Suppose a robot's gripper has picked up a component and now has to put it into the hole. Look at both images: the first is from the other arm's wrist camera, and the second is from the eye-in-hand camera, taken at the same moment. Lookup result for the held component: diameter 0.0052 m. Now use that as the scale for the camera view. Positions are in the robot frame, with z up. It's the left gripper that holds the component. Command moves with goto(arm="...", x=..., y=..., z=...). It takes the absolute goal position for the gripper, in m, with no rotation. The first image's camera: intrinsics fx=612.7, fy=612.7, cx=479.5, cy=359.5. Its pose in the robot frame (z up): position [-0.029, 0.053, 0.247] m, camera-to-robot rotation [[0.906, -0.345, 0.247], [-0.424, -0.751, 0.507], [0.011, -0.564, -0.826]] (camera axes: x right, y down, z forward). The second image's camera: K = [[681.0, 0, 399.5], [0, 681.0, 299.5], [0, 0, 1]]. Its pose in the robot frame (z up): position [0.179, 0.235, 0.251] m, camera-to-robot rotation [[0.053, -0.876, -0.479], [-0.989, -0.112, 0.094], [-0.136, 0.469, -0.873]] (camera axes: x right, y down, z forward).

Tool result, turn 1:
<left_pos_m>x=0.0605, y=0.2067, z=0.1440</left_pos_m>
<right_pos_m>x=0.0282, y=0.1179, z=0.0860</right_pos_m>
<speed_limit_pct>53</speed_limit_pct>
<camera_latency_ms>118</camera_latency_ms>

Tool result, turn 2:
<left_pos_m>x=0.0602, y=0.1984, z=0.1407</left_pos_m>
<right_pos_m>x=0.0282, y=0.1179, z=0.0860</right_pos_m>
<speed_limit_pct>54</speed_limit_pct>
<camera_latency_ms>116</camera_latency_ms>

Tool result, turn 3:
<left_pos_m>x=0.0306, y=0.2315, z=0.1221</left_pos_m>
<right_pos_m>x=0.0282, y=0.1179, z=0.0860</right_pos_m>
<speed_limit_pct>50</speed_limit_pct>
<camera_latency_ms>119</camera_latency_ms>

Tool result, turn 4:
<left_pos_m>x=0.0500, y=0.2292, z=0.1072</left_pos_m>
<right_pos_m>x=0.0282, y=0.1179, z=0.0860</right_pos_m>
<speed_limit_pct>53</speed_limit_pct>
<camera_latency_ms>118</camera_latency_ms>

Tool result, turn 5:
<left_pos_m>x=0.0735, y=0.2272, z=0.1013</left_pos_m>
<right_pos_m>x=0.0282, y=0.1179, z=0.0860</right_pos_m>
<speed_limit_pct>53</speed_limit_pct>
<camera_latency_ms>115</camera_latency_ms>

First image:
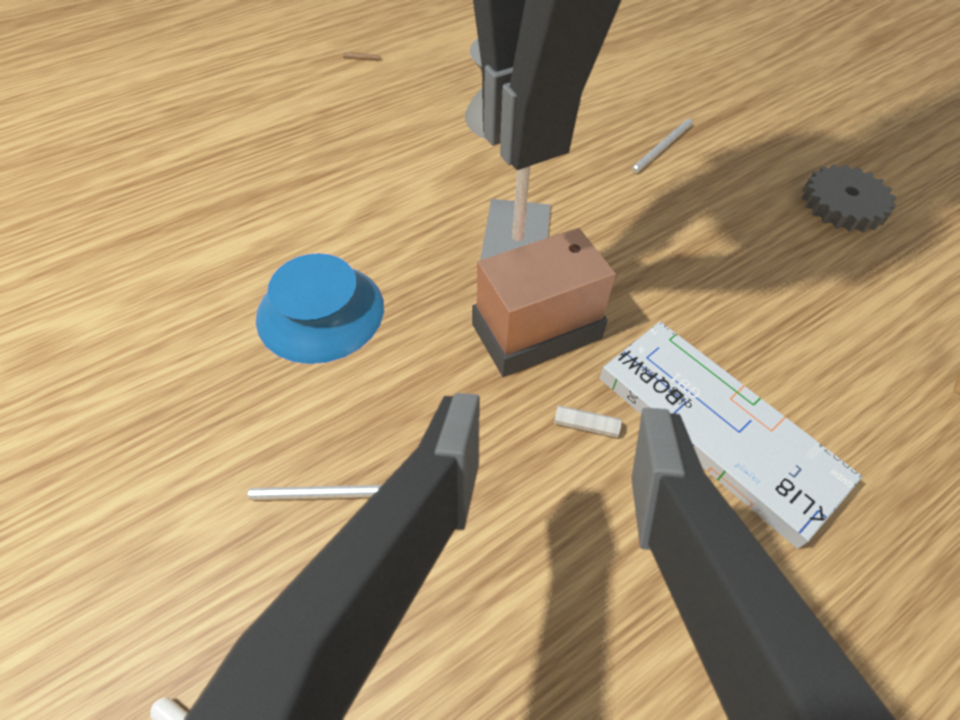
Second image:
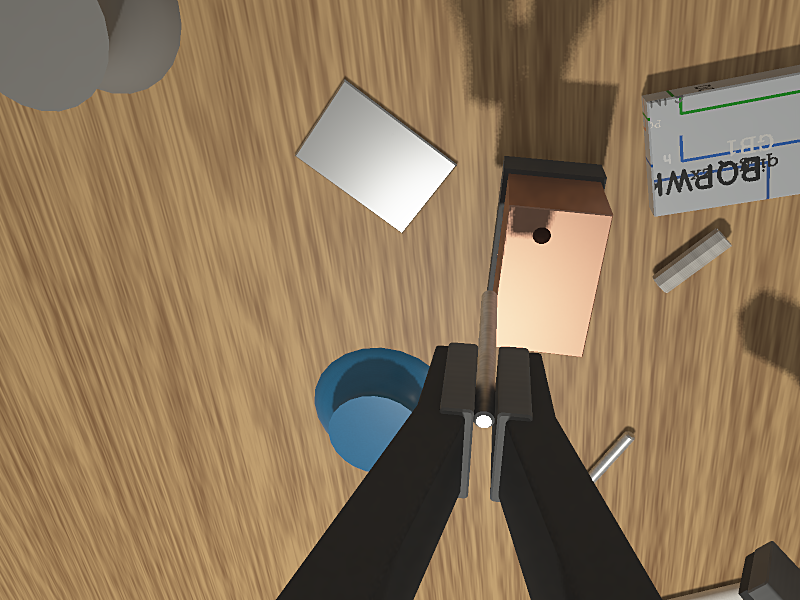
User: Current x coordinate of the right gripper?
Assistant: 0.0282
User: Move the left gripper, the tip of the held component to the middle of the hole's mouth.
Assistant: goto(arm="left", x=0.0954, y=0.2133, z=0.0983)
